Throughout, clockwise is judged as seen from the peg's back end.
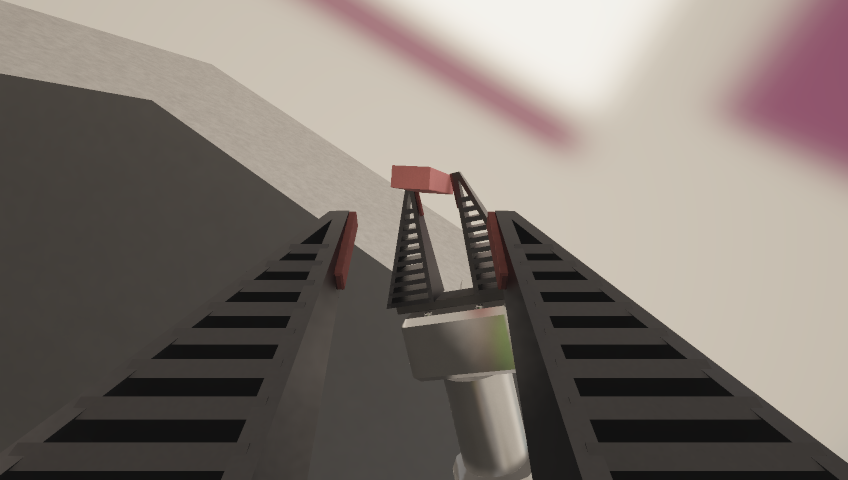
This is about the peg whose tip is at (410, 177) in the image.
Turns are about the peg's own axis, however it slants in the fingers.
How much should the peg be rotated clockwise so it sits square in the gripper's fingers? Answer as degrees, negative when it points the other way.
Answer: 16
